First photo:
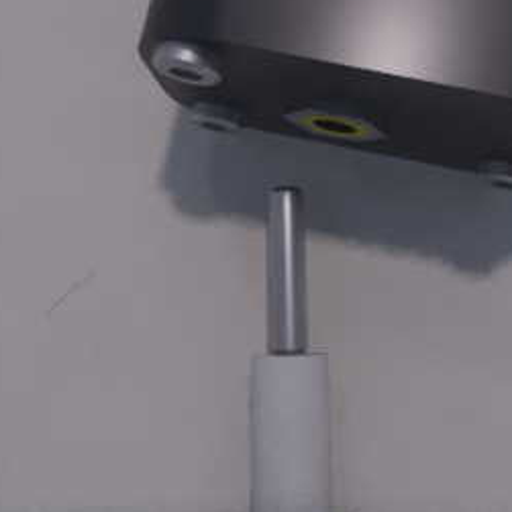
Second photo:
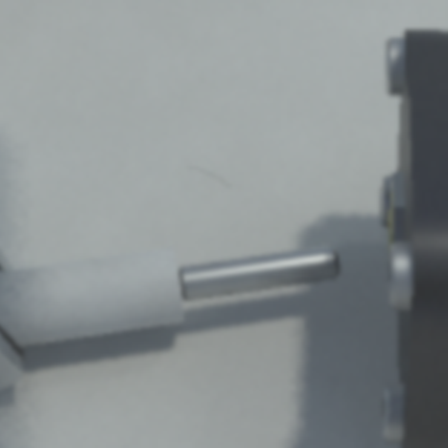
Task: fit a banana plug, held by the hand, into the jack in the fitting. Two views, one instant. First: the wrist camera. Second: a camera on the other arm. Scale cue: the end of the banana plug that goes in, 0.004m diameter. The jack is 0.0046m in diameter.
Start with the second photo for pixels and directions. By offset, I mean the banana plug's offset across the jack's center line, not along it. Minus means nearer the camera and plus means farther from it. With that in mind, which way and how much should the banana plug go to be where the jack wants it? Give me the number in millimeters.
-9.7 mm
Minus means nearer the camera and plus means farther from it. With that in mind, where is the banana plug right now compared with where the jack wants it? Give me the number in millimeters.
+9.7 mm
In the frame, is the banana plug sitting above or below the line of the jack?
Below
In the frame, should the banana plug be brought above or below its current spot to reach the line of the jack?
Above
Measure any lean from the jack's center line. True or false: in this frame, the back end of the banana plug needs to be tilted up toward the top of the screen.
True
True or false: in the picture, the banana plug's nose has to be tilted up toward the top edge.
False
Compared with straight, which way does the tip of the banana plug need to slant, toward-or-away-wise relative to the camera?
Toward the camera
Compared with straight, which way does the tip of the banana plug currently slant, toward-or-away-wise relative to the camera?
Away from the camera
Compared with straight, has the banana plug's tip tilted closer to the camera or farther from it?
Farther from the camera.
